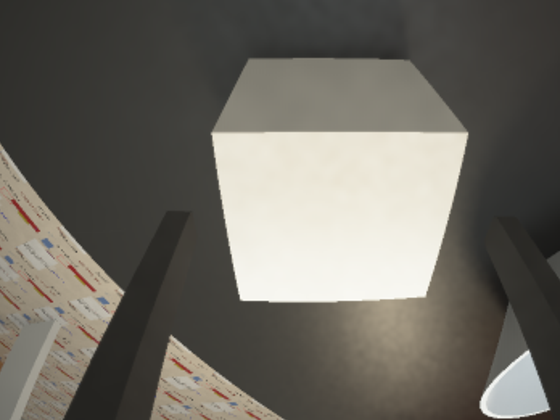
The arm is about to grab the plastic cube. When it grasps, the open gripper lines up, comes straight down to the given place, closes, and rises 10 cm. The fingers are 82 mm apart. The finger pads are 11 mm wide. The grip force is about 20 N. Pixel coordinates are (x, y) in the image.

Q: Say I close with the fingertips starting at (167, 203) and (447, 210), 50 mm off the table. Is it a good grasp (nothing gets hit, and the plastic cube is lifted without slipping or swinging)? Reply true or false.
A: true
